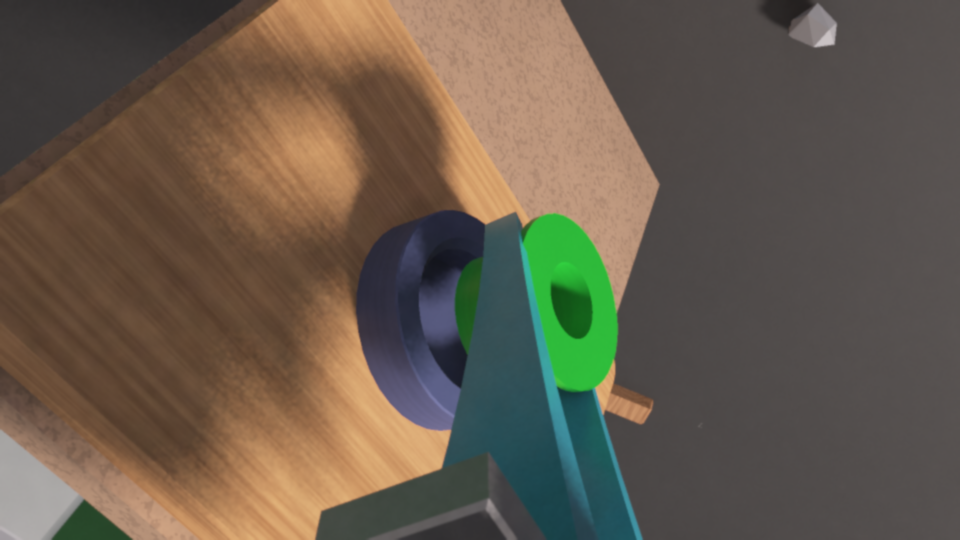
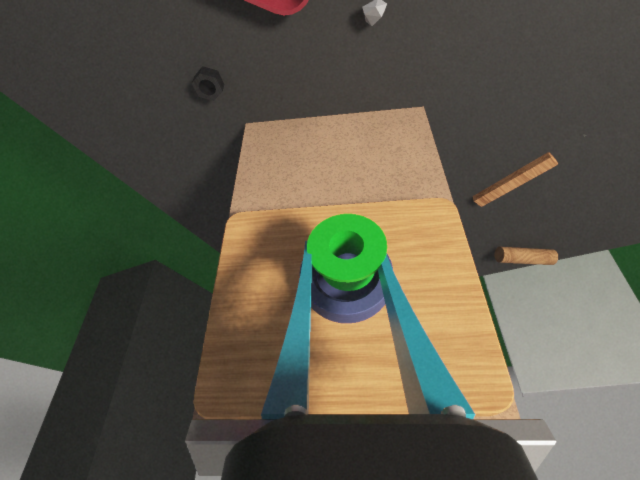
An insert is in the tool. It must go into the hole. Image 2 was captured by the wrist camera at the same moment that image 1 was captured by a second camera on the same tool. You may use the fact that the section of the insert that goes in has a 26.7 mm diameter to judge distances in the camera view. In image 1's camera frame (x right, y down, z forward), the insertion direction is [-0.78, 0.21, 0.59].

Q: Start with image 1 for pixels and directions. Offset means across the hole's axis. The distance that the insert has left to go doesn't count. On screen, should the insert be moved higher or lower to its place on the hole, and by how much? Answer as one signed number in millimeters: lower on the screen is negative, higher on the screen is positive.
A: +1.6 mm
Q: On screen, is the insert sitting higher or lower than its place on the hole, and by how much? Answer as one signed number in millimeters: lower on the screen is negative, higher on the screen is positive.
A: -1.6 mm
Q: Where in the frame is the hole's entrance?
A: [473, 315]
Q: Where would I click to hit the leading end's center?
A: [494, 318]
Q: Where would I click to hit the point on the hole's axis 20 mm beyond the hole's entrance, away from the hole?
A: [549, 297]
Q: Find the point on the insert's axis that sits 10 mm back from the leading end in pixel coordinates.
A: [533, 309]
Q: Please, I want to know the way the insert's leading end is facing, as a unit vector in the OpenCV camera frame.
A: [-0.78, 0.21, 0.59]
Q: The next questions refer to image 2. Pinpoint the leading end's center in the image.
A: [347, 266]
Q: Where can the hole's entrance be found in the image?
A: [345, 270]
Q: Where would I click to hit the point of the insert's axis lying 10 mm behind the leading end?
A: [347, 255]
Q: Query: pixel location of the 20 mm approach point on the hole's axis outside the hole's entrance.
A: [344, 248]
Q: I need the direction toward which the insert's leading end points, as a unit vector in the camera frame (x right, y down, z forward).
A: [0.10, 0.57, 0.82]
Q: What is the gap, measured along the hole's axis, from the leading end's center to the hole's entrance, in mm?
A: 5.6
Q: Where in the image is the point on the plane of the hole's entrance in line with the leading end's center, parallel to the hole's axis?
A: [348, 272]
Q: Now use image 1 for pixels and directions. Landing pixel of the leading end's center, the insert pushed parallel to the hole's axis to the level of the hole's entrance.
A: [474, 322]
